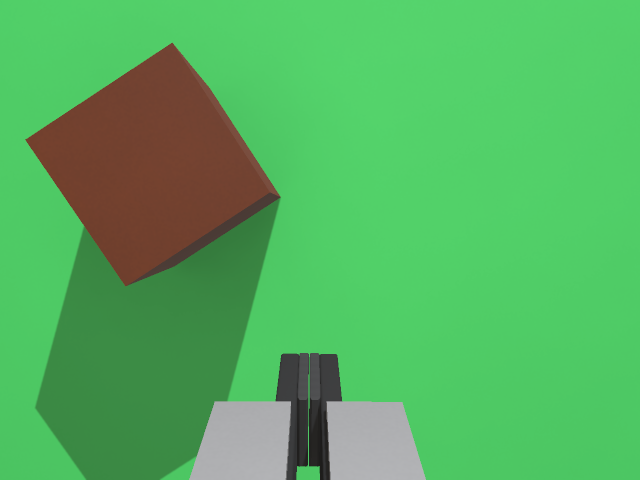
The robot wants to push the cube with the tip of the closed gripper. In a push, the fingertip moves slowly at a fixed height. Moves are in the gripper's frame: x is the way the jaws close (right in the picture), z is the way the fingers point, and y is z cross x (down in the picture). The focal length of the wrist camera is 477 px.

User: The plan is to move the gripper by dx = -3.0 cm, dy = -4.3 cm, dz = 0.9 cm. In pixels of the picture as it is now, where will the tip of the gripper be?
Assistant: [182, 201]

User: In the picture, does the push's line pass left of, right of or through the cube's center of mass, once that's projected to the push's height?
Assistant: Through it

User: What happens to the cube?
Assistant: It slides along with almost no turn.
